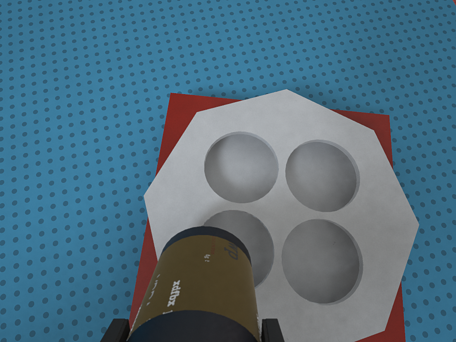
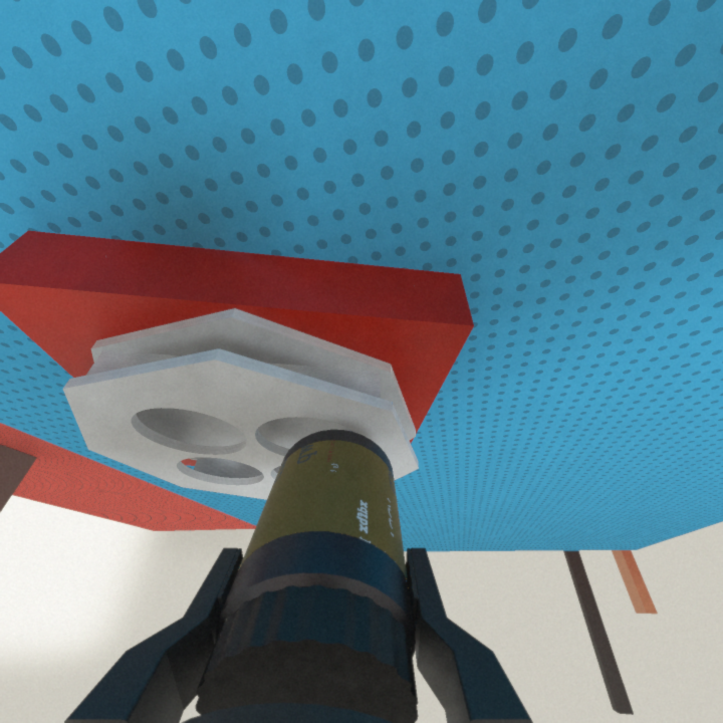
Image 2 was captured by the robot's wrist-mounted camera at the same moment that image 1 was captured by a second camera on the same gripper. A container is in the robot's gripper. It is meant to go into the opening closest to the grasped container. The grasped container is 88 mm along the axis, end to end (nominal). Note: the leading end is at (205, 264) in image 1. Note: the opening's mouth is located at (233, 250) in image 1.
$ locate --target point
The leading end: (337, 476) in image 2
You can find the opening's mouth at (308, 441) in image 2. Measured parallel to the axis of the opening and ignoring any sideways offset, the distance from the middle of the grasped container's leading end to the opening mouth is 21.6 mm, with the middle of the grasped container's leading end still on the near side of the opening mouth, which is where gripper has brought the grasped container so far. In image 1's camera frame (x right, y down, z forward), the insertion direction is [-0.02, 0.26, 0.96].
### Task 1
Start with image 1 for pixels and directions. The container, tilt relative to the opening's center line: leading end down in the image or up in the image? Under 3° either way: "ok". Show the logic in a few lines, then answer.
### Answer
Leading end at (205, 264)
30 mm back along its center line: (201, 302)
If it were straight, that would be at (202, 269)
The difference has a component of 35.5 px down in the image
At about 2.11 px/mm, that's 35.5 / 2.11 = 16.8 mm
Its back end leans asin(16.8 / 30) = 34° that way, so its leading end points up in the image
Answer: up
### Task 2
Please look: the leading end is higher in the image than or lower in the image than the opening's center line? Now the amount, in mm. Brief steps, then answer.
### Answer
Leading end at (205, 264), opening at (233, 250)
Gap along the axis ≈ 21.6 mm
Pushed straight in, it lands at (207, 261)
Its miss has a component of 10.6 px down in the image
Scale that way ≈ 1.48 px/mm
Offset = 10.6 / 1.48 = 7.2 mm
Answer: lower, 7.2 mm
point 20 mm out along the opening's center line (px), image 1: (234, 251)
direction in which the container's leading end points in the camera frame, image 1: [0.00, -0.32, 0.95]
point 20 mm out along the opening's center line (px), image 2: (303, 477)
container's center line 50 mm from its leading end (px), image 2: (325, 568)
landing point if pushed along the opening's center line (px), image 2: (340, 436)
